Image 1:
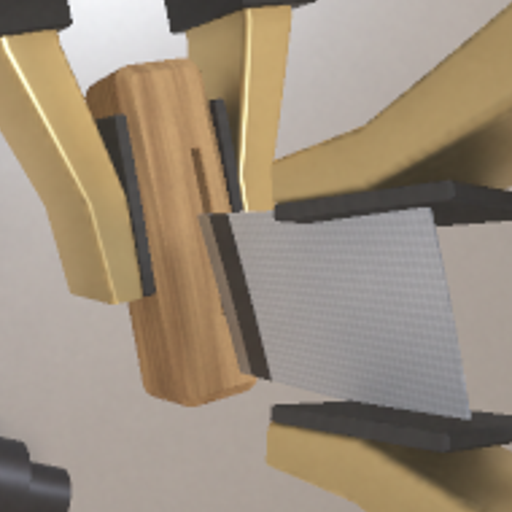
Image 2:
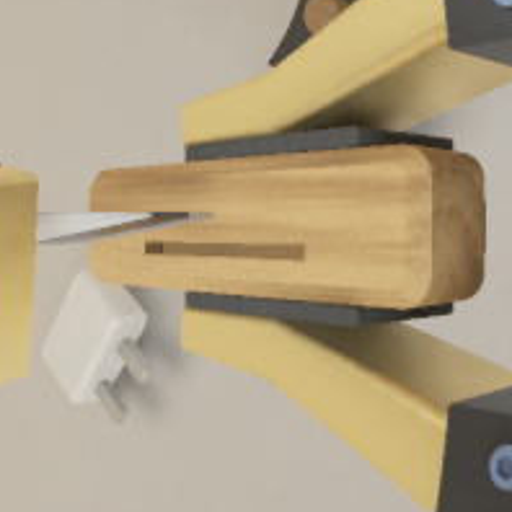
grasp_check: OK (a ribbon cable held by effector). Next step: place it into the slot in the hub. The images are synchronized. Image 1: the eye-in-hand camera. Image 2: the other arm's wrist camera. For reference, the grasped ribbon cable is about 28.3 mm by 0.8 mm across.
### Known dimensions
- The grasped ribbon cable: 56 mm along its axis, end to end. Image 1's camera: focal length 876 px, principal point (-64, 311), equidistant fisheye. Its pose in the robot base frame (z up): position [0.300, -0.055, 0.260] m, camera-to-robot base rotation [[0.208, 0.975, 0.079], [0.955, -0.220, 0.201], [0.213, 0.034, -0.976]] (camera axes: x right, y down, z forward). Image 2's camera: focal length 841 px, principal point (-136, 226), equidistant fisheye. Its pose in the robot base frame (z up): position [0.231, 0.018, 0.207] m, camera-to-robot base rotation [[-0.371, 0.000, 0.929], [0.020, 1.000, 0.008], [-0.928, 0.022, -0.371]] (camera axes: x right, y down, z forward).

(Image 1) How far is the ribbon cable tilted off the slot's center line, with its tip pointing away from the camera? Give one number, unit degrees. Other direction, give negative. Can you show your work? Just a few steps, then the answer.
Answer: Tip at (221, 294)
50 mm back along its center line: (422, 319)
If it were straight, that would be at (419, 302)
The difference has a component of 2.6 px away from the camera
At about 5.85 px/mm, that's 2.6 / 5.85 = 0.4 mm
Its back end leans asin(0.4 / 50) = 0° that way
So: 0
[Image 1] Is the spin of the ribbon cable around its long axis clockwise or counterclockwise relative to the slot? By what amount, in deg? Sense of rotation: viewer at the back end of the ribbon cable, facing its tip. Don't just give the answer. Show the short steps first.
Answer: Across its tip, its midline runs from (199, 217) to (241, 369)
Matched to the slot, that would run from (208, 214) to (232, 372)
So it's rolled about 7° counterclockwise
So: counterclockwise, 7°
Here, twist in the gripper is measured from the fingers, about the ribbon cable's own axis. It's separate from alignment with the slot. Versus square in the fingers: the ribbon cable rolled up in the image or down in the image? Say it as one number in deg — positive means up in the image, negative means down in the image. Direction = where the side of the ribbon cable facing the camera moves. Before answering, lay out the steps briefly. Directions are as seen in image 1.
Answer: Across its tip, its midline runs from (199, 217) to (241, 369)
Square in the fingers, that would run from (224, 213) to (216, 375)
So it's rolled about 21° down in the image
So: -21
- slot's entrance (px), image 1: (212, 232)
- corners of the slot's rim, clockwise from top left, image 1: (191, 149), (199, 148), (231, 313), (223, 315)
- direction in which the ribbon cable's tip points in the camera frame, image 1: [-0.20, -0.08, 0.98]
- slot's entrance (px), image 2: (215, 249)
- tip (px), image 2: (143, 229)
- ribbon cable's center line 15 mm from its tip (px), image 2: (51, 230)
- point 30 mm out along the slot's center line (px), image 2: (22, 253)
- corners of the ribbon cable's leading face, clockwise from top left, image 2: (86, 238), (210, 212), (210, 218), (87, 243)
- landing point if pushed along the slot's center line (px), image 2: (162, 229)
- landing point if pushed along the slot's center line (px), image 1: (211, 294)
